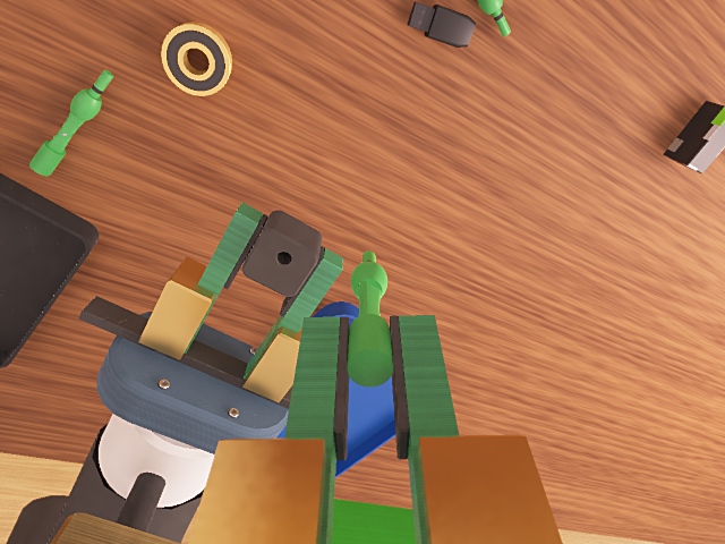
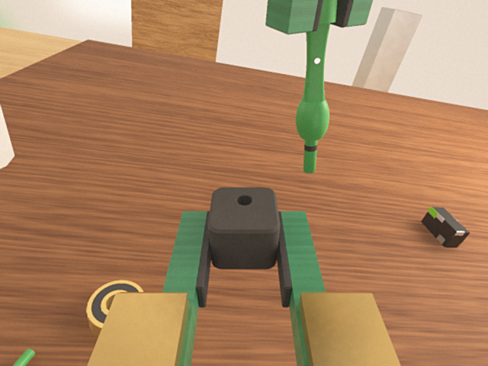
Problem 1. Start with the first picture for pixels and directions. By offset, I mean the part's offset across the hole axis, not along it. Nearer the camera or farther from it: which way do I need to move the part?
Farther from it.
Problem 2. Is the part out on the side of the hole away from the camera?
No
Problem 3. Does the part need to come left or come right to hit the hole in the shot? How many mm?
Left, 32.9 mm
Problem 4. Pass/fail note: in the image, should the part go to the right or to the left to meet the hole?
To the left
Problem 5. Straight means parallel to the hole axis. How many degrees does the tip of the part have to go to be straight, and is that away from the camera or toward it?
6°, toward the camera
